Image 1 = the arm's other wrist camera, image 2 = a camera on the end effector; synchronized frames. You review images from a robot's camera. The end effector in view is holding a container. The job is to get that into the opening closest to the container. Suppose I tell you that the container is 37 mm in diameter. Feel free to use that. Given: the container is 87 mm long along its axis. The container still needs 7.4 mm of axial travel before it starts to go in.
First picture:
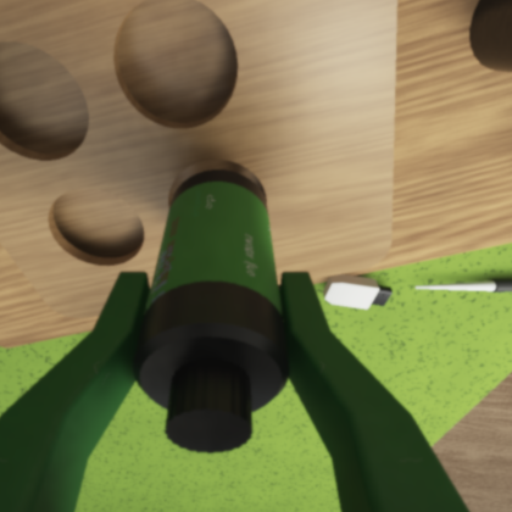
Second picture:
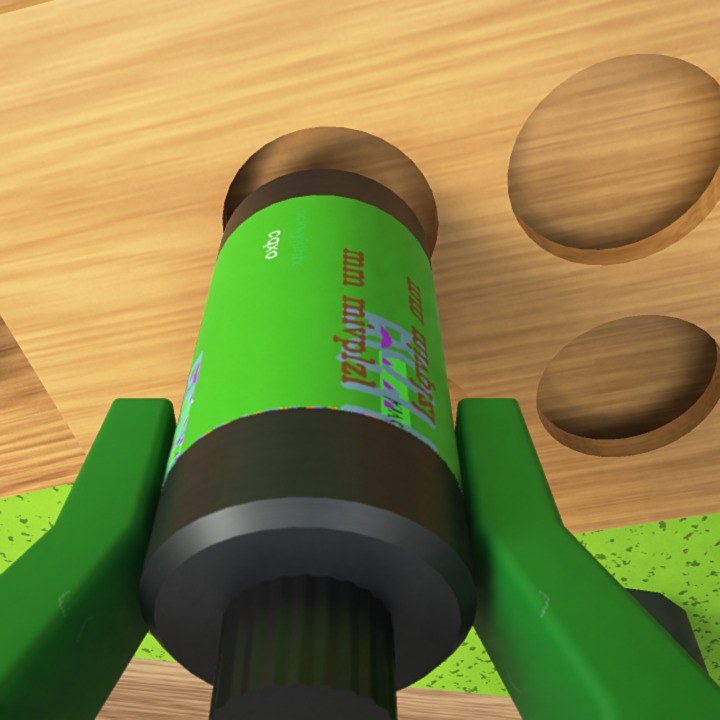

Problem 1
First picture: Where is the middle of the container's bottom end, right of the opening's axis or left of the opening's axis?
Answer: right
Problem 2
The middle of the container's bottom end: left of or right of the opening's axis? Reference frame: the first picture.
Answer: right
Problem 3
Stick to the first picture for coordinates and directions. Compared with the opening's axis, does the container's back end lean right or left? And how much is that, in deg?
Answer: 0°
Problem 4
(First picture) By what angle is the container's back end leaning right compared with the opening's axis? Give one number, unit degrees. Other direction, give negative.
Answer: 0
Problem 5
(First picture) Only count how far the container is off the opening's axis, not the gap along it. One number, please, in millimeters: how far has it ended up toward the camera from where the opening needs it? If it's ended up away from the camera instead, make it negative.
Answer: +1.9 mm
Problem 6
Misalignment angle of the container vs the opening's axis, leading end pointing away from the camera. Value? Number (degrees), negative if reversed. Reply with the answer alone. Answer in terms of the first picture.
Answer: 0
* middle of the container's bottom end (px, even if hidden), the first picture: [219, 211]
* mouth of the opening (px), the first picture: [217, 205]
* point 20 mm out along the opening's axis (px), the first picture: [216, 234]
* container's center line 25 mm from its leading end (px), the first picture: [217, 251]
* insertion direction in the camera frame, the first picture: [0.00, -0.62, 0.78]
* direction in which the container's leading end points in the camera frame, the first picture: [0.00, -0.62, 0.78]
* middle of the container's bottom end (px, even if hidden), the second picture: [325, 259]
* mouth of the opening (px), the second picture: [330, 229]
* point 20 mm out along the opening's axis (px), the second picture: [328, 289]
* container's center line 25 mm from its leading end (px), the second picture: [321, 345]
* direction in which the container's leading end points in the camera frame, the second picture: [0.00, -0.63, 0.78]
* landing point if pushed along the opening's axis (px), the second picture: [326, 238]
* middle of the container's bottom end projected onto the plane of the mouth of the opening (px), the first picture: [219, 201]
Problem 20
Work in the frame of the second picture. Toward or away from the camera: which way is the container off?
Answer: Away from the camera
